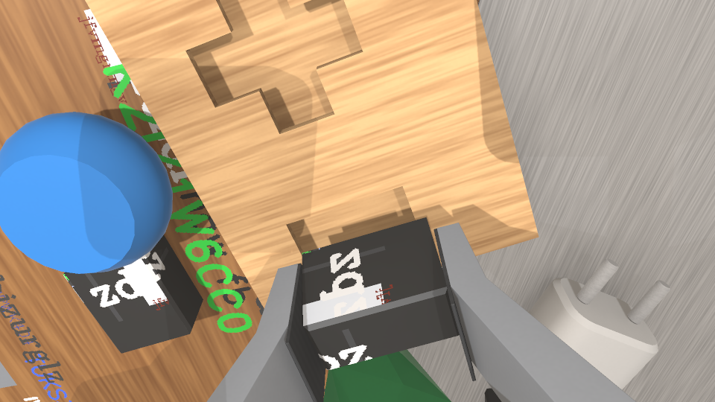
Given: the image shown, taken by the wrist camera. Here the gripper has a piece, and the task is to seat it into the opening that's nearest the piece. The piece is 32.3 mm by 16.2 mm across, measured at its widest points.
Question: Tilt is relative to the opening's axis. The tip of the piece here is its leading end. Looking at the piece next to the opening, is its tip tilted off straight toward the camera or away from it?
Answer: Its tip is tilted off toward the camera.

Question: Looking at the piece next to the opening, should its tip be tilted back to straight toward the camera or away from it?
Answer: Its tip should be tilted back away from the camera.

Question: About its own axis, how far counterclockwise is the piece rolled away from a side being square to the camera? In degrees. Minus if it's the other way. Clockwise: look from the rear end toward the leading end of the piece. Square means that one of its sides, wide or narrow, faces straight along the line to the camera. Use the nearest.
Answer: 9

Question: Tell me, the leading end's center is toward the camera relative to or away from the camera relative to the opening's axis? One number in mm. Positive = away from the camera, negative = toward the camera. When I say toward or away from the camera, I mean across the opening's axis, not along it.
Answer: -2

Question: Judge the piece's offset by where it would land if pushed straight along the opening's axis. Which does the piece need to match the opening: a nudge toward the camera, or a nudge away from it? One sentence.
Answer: It needs a nudge away from the camera.

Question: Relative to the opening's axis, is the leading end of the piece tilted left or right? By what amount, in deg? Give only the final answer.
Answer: left, 5°

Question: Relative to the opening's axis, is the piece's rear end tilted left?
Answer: no

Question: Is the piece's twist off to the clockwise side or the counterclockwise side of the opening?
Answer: clockwise
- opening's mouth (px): (354, 232)
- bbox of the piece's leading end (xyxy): [306, 218, 434, 289]
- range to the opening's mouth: 15.9 cm
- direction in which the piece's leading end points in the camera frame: [-0.09, -0.59, 0.81]
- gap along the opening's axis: 14 mm
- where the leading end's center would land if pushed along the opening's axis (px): (370, 226)
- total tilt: 9°
